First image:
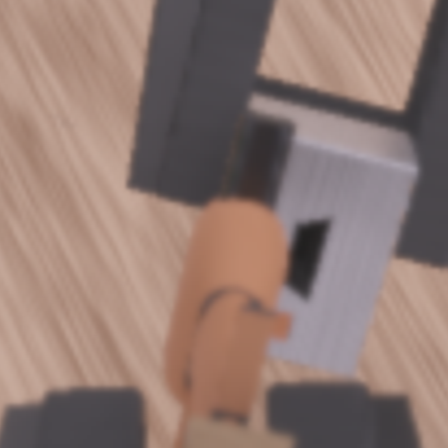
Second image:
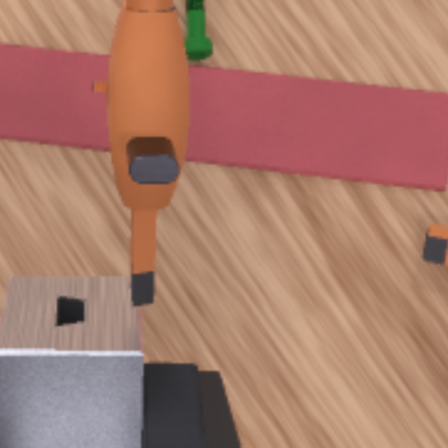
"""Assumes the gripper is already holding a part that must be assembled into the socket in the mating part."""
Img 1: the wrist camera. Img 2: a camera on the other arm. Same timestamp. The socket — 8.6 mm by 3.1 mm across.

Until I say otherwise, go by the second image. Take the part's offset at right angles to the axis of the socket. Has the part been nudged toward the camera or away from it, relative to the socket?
Toward it

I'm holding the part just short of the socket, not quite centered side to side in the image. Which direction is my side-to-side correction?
Leftward.

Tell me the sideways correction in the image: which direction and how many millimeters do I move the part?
Left, 8.3 mm
